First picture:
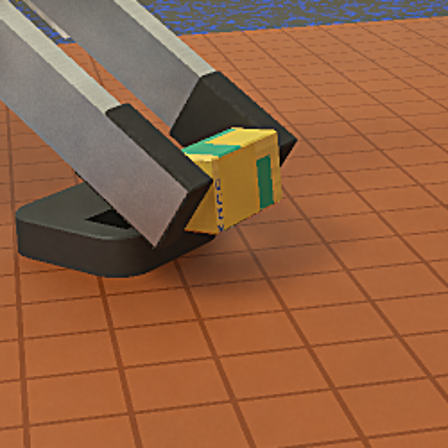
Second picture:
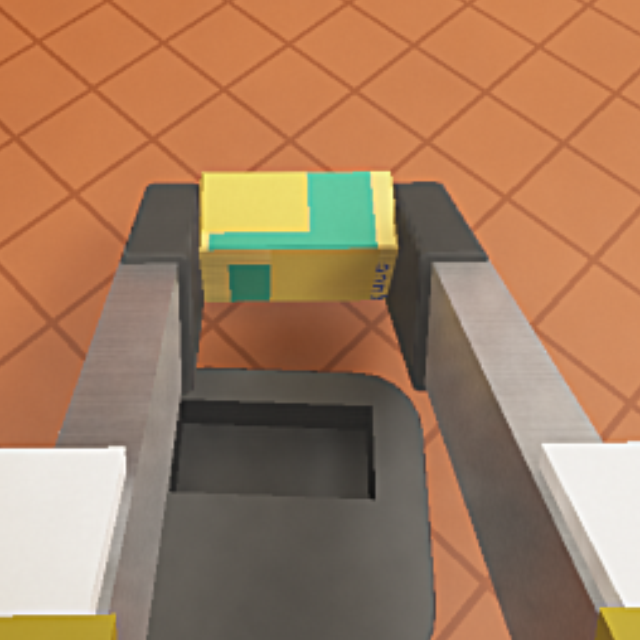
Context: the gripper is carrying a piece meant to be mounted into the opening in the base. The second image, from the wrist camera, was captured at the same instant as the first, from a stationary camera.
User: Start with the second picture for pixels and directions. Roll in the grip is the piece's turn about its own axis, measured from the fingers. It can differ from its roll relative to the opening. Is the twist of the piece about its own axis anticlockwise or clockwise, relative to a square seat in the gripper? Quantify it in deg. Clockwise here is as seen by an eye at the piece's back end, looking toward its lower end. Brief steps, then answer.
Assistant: Across its lower end, its midline runs from (209, 266) to (378, 264)
Square in the fingers, that would run from (209, 266) to (378, 264)
So it's rolled about 0°
=> 0°

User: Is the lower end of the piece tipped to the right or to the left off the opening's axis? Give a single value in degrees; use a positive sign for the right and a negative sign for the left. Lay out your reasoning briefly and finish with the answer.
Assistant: Lower end at (294, 265)
20 mm back along its center line: (297, 211)
If it were straight, that would be at (297, 204)
The difference has a component of 0.1 px to the left
At about 5.77 px/mm, that's 0.1 / 5.77 = 0.0 mm
Its back end leans asin(0.0 / 20) = 0° that way
=> 0

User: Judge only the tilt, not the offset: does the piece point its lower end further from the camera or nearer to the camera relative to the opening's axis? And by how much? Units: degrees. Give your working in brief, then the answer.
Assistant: If it were straight, the piece would be seen about 32° from end-on
It's seen about 28° from end-on
Its back end leans 32 - 28 = 4° nearer to the camera, so its lower end points further from the camera
=> further, 4°

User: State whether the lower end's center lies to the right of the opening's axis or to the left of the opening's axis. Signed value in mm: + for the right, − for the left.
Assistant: 2.0

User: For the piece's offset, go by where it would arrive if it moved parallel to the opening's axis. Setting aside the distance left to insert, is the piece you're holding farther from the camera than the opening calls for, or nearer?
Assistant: Farther

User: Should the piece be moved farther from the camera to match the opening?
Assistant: No

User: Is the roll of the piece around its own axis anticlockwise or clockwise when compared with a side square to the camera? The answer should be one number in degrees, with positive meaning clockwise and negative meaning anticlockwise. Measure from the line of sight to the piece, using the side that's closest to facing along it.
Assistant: -5

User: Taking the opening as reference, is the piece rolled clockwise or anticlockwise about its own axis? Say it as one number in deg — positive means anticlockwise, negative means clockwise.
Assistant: 3
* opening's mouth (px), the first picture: (143, 208)
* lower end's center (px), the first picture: (228, 214)
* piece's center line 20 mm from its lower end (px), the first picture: (222, 146)
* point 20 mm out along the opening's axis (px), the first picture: (139, 144)
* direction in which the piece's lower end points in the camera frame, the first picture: [0.09, 0.96, 0.25]
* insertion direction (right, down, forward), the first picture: [0.04, 0.95, 0.30]
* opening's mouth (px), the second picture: (273, 447)
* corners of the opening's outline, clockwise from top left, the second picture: (178, 399), (372, 406), (375, 499), (169, 491)
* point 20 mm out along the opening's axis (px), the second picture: (275, 400)
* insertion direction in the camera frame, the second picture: [-0.01, 0.61, 0.79]
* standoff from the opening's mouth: 4.5 mm
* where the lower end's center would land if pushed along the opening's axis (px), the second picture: (293, 277)
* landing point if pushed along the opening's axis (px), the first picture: (229, 229)
